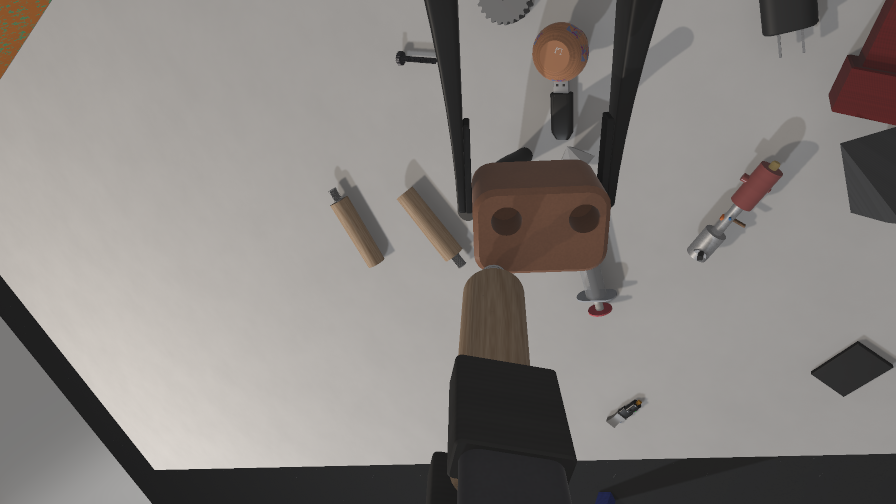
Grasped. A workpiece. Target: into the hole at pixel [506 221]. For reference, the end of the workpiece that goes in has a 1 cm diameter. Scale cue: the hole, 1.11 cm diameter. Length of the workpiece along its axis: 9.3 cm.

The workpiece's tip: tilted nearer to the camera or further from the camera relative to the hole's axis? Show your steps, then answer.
If it were straight, the workpiece would be seen about 30° from end-on
It's seen about 28° from end-on
Its rear end leans 30 - 28 = 2° nearer to the camera, so its tip points further from the camera
=> further
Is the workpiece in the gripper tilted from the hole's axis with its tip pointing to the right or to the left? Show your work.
Tip at (493, 275)
50 mm back along its center line: (493, 357)
If it were straight, that would be at (501, 360)
The difference has a component of 7.3 px to the left
At about 3.44 px/mm, that's 7.3 / 3.44 = 2.1 mm
Its rear end leans asin(2.1 / 50) = 2° that way, so its tip points to the right
=> right
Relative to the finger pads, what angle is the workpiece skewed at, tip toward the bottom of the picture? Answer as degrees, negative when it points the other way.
-1
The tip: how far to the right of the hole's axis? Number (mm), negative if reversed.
-7.1
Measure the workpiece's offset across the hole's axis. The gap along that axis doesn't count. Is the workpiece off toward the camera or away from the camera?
away from the camera
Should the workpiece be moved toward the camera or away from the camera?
toward the camera
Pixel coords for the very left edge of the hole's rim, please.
(491, 223)
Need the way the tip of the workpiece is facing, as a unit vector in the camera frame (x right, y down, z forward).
[0.07, -0.44, 0.90]
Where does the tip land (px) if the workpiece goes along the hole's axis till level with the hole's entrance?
(493, 274)
